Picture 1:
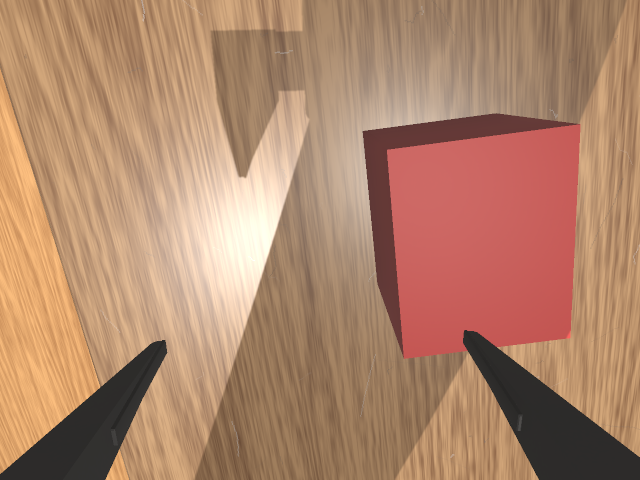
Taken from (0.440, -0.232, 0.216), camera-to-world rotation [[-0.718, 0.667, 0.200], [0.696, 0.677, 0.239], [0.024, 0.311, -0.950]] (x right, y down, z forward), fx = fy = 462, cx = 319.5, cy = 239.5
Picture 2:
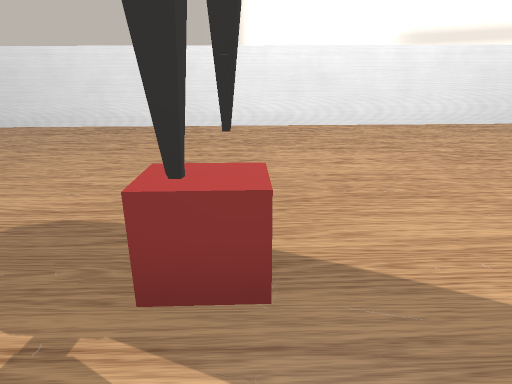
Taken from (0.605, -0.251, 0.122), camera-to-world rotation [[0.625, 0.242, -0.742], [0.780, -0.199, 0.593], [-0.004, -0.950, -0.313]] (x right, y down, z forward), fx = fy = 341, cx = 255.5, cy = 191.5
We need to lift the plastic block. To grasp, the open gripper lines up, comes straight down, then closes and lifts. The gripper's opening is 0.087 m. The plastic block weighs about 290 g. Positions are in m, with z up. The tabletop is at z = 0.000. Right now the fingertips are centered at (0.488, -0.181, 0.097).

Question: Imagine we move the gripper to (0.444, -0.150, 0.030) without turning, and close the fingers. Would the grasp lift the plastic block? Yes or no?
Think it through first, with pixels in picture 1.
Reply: Open fingertips: (334, 244) and (536, 238)
Their height above the table: 0.030 m
Way in: clear.
The fingers overlap it by 0.039 m from their tips.
Width at the pads: 0.061 m
Once gripped, the pads press on it head-on.
Weight: about 290 g
Center of mass: (454, 223), 0.009 m horizontally from the middle of where it's gripped
The pads can hold that.
Answer: Yes

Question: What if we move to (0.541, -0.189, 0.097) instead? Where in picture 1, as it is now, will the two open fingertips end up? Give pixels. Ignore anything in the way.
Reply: (33, 435) and (314, 425)

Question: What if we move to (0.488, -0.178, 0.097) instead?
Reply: (173, 351) and (468, 341)

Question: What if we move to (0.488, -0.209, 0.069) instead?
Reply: (125, 251) and (384, 243)

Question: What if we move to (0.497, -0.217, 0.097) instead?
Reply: (43, 287) and (356, 277)
